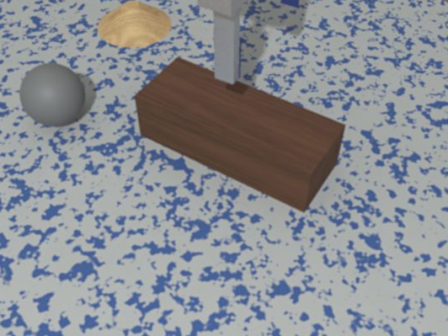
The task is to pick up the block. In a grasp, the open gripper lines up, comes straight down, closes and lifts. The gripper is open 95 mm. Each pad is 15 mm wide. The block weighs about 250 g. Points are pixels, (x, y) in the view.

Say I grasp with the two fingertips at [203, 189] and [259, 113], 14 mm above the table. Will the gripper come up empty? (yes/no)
no
